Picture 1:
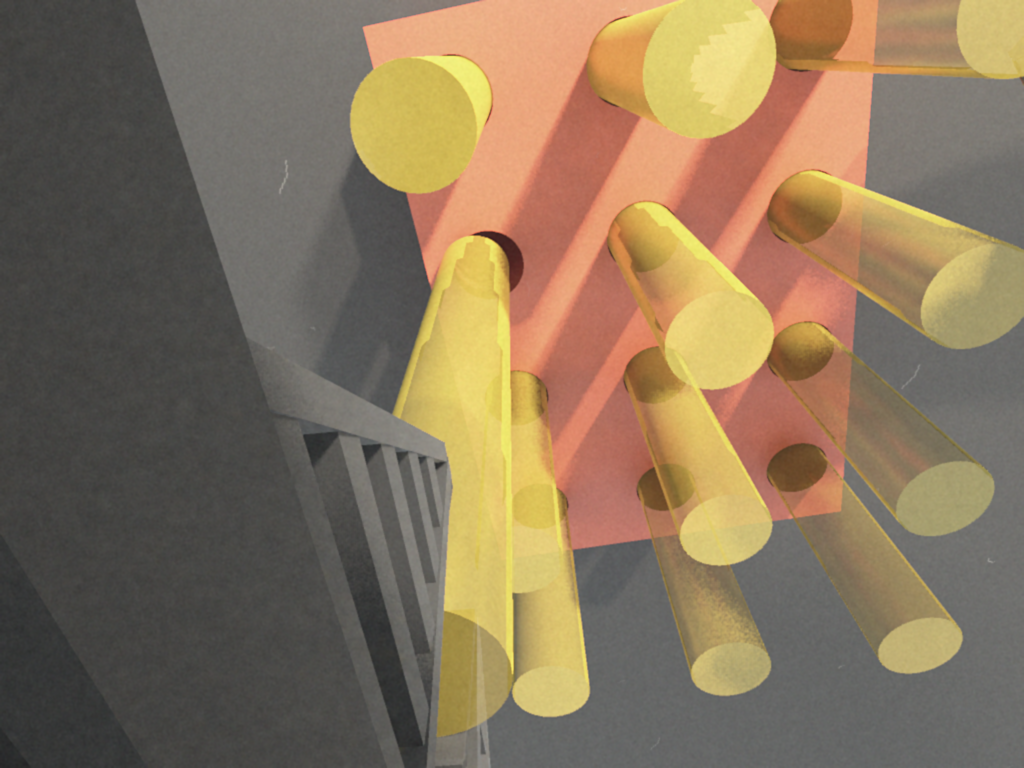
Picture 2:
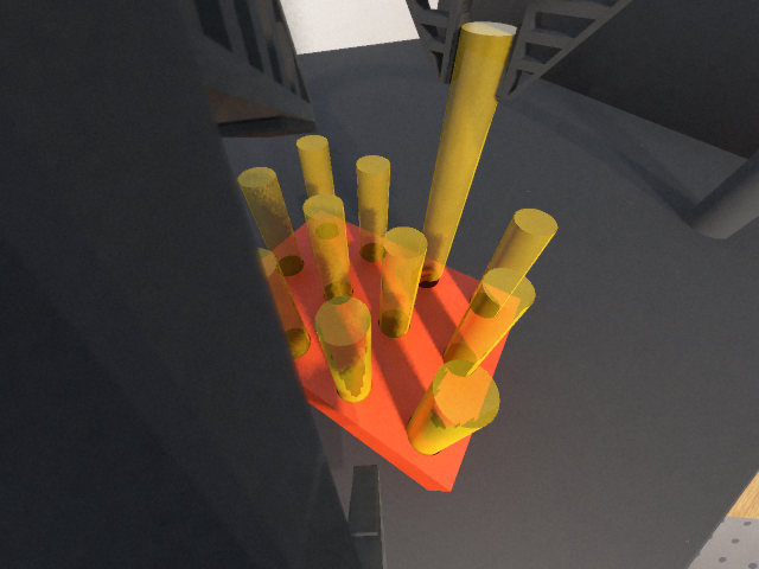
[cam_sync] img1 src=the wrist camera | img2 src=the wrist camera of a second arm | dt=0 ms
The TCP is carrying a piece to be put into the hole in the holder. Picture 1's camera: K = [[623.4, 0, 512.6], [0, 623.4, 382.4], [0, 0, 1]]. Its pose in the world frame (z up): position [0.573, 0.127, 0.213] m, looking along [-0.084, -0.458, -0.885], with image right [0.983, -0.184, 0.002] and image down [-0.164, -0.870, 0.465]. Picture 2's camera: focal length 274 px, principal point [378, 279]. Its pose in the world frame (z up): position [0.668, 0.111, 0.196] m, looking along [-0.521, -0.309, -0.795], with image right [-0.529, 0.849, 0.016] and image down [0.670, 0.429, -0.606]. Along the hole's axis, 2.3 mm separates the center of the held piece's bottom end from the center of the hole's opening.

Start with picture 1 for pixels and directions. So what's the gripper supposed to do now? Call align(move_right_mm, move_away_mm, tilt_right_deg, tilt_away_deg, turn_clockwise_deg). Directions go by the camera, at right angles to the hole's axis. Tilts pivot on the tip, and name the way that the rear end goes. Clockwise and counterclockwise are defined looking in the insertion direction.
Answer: align(3.3, -0.6, 0, 0, 0)
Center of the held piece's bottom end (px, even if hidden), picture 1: [475, 268]
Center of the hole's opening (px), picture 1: [488, 265]
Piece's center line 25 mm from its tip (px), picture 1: [470, 302]
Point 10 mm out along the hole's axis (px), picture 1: [487, 277]
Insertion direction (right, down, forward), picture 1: [0.00, -0.47, 0.89]
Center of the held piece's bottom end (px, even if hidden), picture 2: [428, 271]
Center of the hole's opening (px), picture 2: [425, 276]
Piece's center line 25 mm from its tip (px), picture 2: [435, 244]
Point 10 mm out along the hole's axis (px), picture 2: [427, 267]
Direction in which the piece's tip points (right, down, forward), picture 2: [-0.01, 0.60, 0.80]
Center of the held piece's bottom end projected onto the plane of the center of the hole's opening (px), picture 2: [428, 273]
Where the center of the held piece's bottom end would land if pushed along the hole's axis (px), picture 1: [475, 265]
